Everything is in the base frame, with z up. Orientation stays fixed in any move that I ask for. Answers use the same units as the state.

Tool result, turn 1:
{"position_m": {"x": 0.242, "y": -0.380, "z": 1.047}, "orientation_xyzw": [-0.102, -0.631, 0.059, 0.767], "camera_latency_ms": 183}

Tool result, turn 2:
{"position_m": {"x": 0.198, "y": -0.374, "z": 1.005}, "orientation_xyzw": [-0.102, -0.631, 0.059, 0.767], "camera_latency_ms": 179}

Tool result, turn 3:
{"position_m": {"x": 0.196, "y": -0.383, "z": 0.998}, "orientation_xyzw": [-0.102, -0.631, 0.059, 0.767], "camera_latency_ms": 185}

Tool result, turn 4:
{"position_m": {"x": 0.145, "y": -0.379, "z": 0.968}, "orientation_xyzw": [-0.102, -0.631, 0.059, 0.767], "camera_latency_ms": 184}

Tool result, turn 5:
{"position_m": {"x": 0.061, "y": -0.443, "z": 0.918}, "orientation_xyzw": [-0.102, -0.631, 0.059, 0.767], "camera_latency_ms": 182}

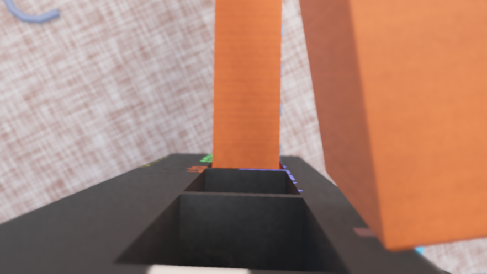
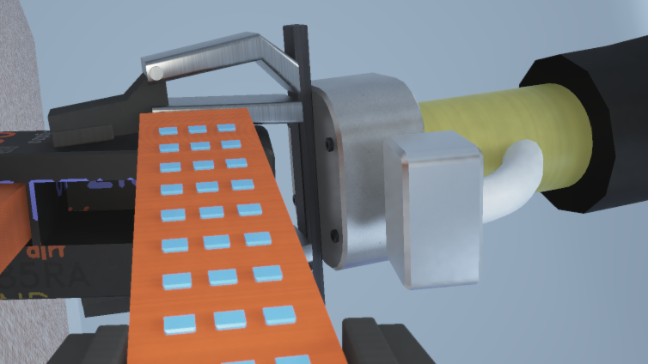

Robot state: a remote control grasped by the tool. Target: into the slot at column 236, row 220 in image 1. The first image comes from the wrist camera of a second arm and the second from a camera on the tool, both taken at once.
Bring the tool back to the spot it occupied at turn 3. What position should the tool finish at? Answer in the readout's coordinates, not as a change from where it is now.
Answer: {"x": 0.196, "y": -0.383, "z": 0.998}
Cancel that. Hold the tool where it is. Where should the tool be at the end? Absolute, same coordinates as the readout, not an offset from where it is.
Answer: {"x": 0.061, "y": -0.443, "z": 0.918}
